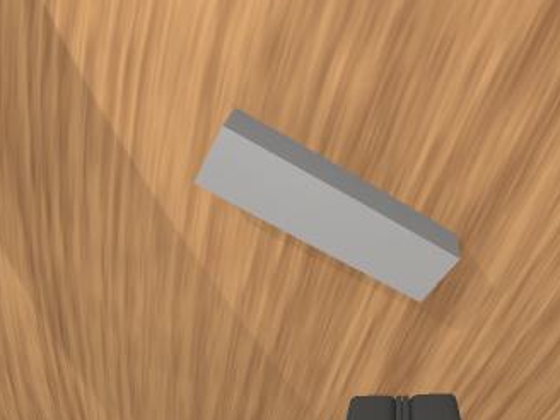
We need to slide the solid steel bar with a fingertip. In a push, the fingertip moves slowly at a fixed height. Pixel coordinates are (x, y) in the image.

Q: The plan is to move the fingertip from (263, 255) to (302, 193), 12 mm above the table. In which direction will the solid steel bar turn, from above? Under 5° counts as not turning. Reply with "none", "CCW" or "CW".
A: CW
